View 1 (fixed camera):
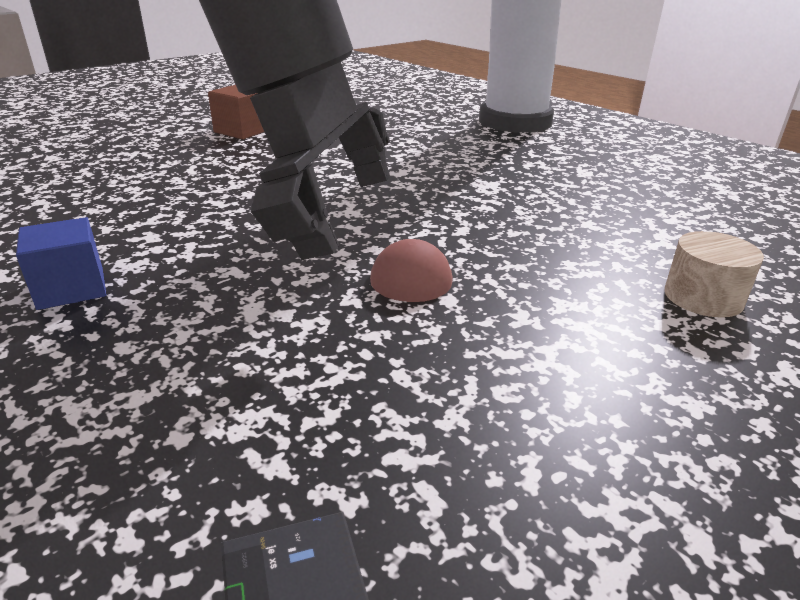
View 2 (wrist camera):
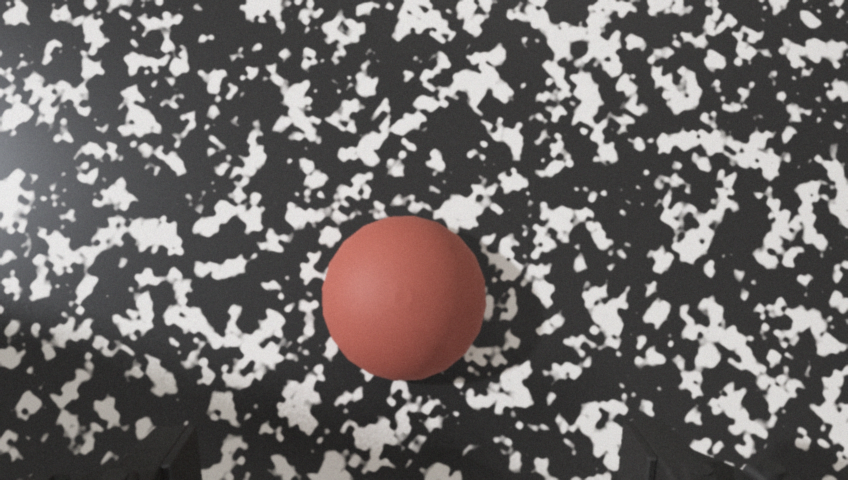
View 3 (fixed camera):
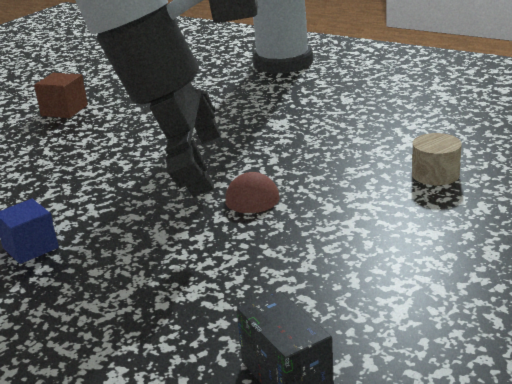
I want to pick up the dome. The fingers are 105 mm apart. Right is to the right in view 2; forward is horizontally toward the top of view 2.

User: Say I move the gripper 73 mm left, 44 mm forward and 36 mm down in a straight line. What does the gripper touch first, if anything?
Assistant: The dome
